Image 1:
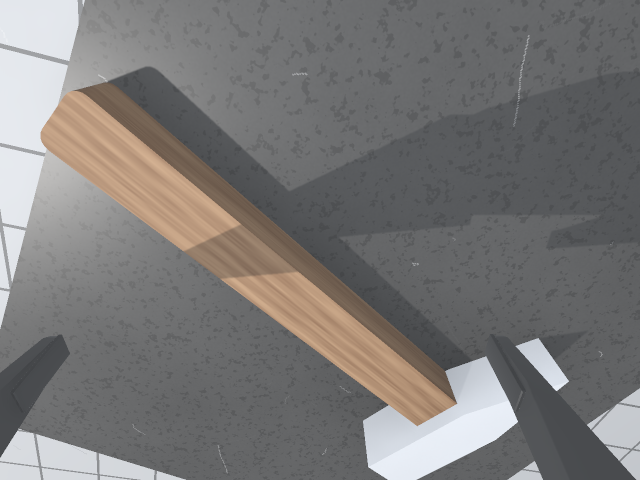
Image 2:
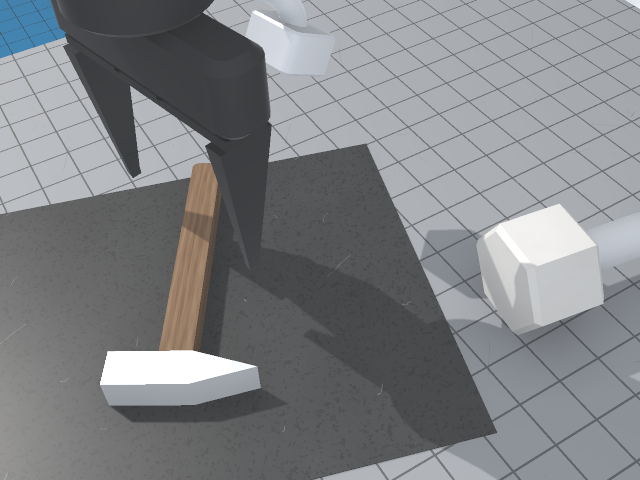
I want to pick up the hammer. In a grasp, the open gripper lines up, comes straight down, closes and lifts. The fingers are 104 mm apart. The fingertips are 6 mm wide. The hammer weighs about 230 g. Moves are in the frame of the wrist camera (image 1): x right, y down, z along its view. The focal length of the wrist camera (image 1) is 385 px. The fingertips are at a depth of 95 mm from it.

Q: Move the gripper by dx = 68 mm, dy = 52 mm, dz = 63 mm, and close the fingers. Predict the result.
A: It's held firmly, and lifts cleanly.
